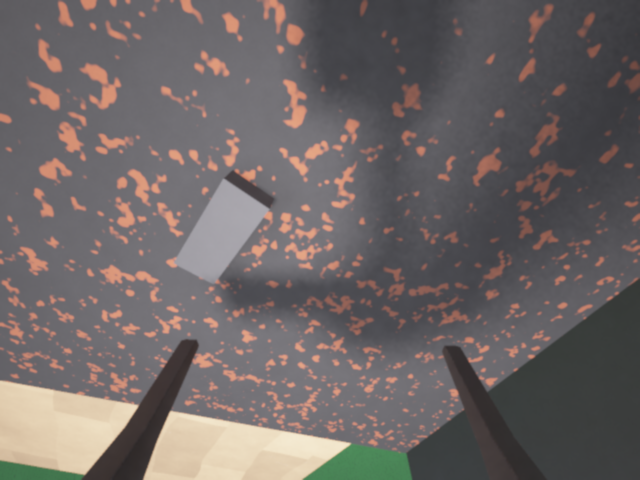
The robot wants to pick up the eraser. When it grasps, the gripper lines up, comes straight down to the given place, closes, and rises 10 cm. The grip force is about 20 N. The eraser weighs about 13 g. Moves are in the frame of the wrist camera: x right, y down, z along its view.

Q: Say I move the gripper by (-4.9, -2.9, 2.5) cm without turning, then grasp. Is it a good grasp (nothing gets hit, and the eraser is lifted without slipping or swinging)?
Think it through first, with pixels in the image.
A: Open fingertips: (130, 270) and (330, 274)
Their height above the table: 0.8 cm
Way in: clear.
The fingers overlap it by 0.4 cm from their tips.
They meet a corner or a slope.
That's too steep for friction to hold.
Answer: No.

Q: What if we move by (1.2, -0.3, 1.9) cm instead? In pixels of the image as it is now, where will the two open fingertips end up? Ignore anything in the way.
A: (238, 323) and (449, 328)

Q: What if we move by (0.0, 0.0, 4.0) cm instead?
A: (229, 315) and (410, 320)

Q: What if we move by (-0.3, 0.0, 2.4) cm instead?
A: (213, 324) and (415, 329)
